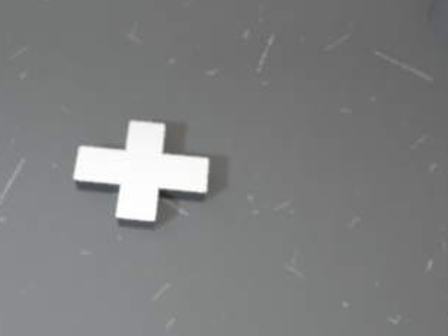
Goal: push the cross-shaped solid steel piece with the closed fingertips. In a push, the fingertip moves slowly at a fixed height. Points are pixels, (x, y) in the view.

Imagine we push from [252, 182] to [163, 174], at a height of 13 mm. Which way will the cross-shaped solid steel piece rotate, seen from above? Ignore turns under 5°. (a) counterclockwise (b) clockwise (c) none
c
